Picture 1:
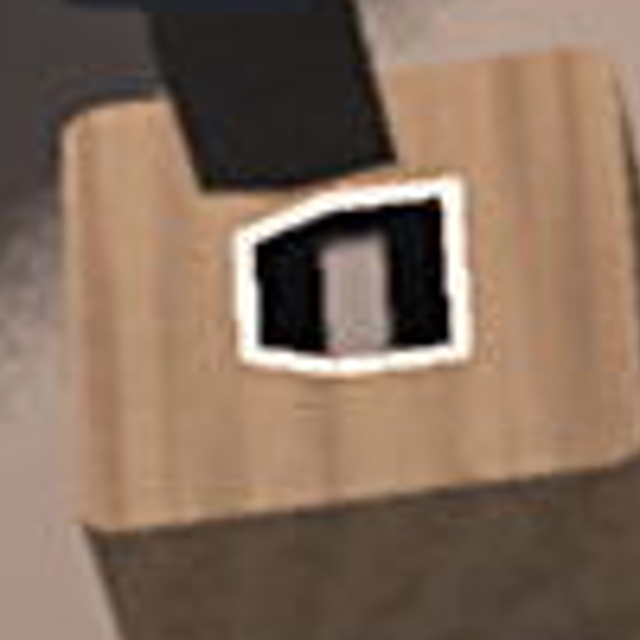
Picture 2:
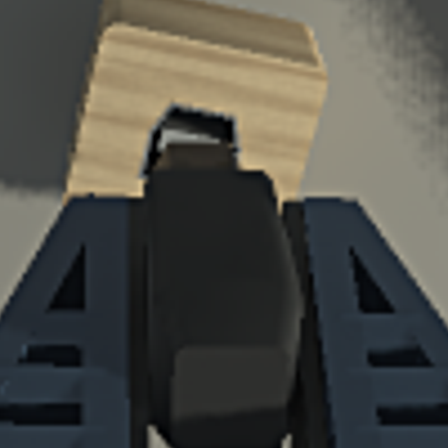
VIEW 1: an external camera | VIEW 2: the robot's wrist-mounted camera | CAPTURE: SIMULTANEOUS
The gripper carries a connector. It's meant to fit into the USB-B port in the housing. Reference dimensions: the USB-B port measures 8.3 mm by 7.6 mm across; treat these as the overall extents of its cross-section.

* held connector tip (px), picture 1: (280, 123)
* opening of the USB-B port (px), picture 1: (351, 283)
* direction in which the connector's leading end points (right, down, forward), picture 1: [0.01, 0.59, 0.81]
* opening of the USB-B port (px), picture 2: (193, 148)
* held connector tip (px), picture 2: (197, 176)
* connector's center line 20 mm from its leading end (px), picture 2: (212, 279)
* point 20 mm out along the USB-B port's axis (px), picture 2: (202, 239)
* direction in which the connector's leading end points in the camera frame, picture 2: [-0.07, -0.35, 0.93]
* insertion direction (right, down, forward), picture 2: [-0.06, -0.35, 0.94]
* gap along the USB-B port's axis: 9 mm
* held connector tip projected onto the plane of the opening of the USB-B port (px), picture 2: (194, 139)
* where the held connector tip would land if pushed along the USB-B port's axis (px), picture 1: (327, 289)
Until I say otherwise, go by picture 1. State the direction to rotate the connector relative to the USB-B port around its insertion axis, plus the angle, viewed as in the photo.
clockwise, 11°
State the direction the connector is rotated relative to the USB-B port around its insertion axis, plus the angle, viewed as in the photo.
counterclockwise, 11°
